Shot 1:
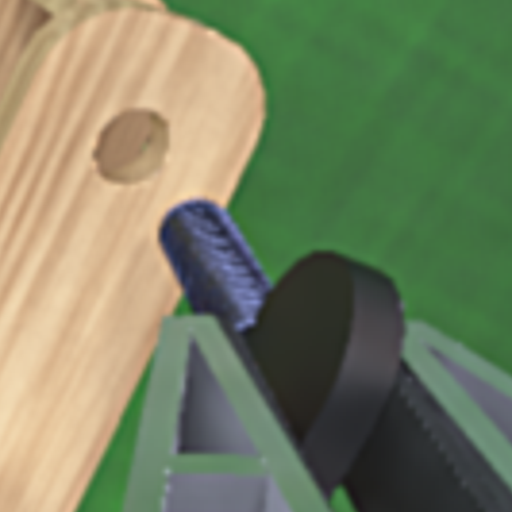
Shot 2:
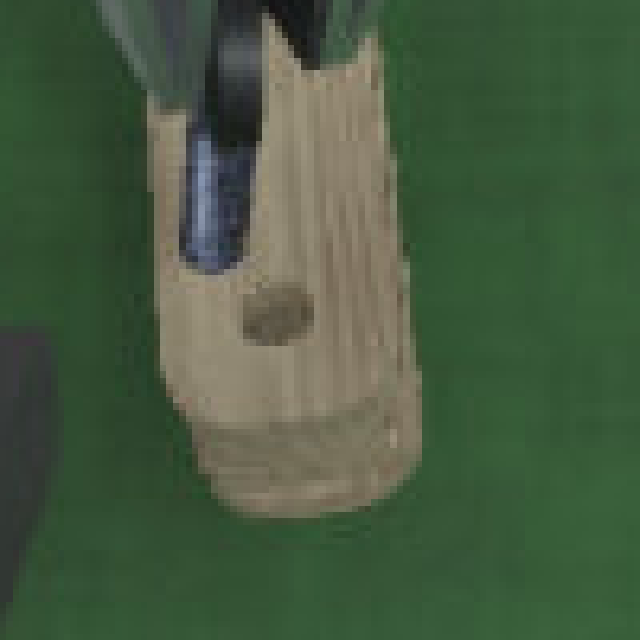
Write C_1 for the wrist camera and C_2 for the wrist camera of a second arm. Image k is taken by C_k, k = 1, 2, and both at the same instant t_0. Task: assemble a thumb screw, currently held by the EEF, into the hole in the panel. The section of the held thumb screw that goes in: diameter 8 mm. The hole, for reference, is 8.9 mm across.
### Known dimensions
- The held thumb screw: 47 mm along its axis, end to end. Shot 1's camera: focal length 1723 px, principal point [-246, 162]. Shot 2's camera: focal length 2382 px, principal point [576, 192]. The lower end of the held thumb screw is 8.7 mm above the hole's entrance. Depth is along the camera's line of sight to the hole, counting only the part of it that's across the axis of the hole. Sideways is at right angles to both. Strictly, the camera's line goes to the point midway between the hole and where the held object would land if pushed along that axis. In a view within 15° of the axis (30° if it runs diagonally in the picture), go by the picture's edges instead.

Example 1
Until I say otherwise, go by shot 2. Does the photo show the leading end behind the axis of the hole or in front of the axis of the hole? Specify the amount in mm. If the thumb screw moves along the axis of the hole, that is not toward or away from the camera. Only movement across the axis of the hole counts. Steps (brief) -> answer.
Shot 2: leading end at [212, 249], hole at [275, 313]
Shot 1: leading end at [194, 230], hole at [133, 148]
Let g be the gap along the axis, d the offset away from shot 2's camera, and s the offset to the right in shot 2
s ≈ -4.5 mm
In shot 2 it looks 9.3 mm out along the axis: 0.53 g + 0.85 d + 0.01 s = 9.3
In shot 1 it looks 2.7 mm across the axis (down is positive): 0.87 d + 0.49 s = 2.7
Solving: g = 8.6 mm, d = 5.6 mm
=> Behind, 5.6 mm
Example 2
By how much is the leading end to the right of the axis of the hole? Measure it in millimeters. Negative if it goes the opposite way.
-4.5
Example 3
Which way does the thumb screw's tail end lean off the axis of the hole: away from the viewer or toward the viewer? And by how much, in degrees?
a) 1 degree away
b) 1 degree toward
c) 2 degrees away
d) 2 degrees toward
c
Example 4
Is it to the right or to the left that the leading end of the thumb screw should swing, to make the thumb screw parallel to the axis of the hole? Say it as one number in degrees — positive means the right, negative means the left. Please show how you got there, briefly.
Leading end at [212, 249]
30 mm back along its center line: [227, 76]
If it were straight, that would be at [159, 100]
The difference has a component of 72.7 px to the right
At about 9.48 px/mm, that's 72.7 / 9.48 = 7.7 mm
Its tail end leans asin(7.7 / 30) = 15° that way, so its leading end points to the left
=> +15
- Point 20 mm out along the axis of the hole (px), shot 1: [222, 220]
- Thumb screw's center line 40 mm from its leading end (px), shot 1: [297, 419]
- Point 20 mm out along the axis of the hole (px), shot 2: [245, 223]
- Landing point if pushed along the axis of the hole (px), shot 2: [225, 287]
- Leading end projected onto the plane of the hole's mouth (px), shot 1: [157, 199]
